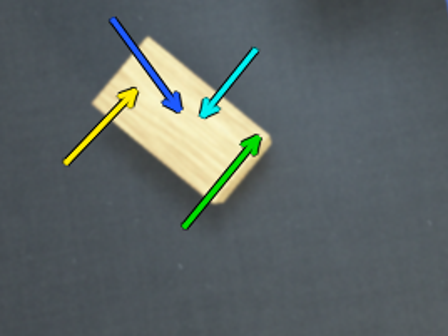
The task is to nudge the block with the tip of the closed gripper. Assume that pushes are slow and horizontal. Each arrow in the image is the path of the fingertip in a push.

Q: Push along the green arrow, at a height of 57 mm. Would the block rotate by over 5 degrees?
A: Yes.
